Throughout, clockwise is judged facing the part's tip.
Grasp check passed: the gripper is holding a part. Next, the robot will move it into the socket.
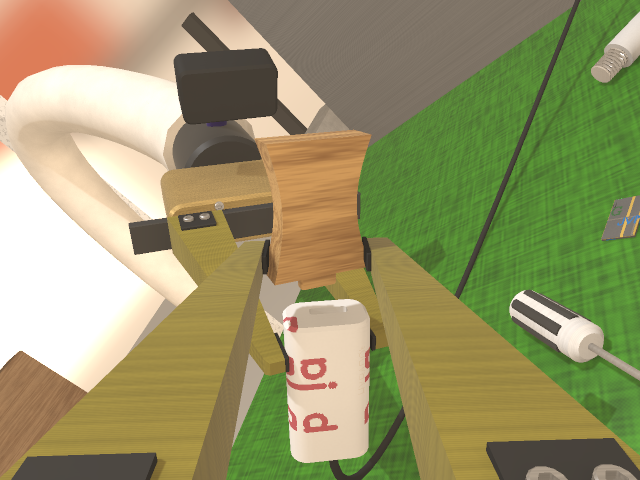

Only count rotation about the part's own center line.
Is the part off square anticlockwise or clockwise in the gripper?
clockwise
